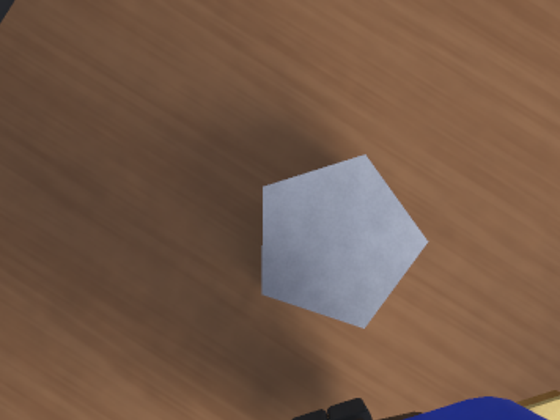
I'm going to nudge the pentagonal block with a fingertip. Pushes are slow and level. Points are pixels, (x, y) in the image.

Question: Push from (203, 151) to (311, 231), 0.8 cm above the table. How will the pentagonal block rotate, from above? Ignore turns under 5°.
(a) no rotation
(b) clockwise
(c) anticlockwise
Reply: a
